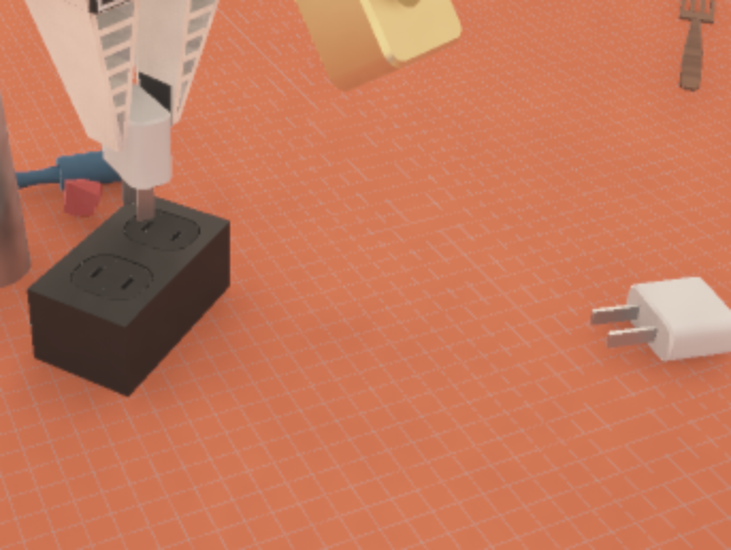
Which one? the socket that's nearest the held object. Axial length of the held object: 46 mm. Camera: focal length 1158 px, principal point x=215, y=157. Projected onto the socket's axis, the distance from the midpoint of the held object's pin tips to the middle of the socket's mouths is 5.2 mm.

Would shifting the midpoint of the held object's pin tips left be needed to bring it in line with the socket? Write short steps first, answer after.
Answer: Bottom at x=138, y=211, socket at x=161, y=230
Gap along the axis ≈ 5.2 mm
Pushed straight in, it lands at x=138, y=223
Its miss has a component of 22.9 px left
Scale that way ≈ 2.7 px/mm
Offset = 22.9 / 2.7 = 8.5 mm
Answer: No
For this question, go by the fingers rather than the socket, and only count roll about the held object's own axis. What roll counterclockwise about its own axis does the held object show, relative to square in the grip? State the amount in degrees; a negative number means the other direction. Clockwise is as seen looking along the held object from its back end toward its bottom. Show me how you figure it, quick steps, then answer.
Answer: Across its bottom, its midline runs from x=130, y=213 to x=145, y=209
Square in the fingers, that would run from x=132, y=214 to x=144, y=208
So it's rolled about 18° clockwise
Answer: -18
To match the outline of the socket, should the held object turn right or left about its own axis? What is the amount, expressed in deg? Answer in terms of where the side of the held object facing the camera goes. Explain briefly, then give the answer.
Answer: Across its bottom, its midline runs from x=130, y=213 to x=145, y=209
Matched to the socket, that would run from x=133, y=215 to x=142, y=207
So it's rolled about 30° left
Answer: Right, 30 degrees
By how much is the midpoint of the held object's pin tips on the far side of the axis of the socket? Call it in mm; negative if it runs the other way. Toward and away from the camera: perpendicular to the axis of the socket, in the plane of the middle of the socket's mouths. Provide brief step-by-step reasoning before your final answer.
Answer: Bottom at x=138, y=211, socket at x=161, y=230
Gap along the axis ≈ 5.2 mm
Pushed straight in, it lands at x=138, y=223
Its miss has a component of 7.9 px away from the camera
Scale that way ≈ 1.54 px/mm
Offset = 7.9 / 1.54 = 5.1 mm
Answer: 5.1
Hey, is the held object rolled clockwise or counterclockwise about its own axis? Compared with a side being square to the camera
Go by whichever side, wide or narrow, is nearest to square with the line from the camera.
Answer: Counterclockwise
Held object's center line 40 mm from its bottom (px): x=135, y=116
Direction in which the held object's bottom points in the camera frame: [-0.01, 0.86, 0.51]
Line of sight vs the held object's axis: 56 degrees
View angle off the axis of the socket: 55 degrees
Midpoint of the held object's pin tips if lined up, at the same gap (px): x=161, y=218
